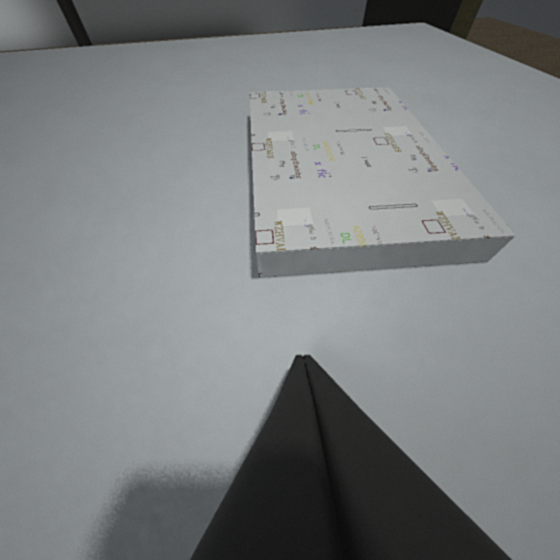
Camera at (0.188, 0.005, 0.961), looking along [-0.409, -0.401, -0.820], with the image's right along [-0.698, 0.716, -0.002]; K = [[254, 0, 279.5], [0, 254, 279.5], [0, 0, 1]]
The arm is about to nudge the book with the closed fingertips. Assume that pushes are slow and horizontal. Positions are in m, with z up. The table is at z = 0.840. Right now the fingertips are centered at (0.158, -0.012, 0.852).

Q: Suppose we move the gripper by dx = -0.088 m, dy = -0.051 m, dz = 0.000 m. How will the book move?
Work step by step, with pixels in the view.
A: The push goes from (302, 363) to (333, 209).
In the view, it goes mostly up.
The center of mass is at (341, 157).
The push's line passes through the center of mass.
Pushing up, through the center of mass, slides it with almost no turn.
Answer: It slides along with almost no turn.

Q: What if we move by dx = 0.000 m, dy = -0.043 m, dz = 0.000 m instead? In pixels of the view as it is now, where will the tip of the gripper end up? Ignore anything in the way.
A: (237, 302)
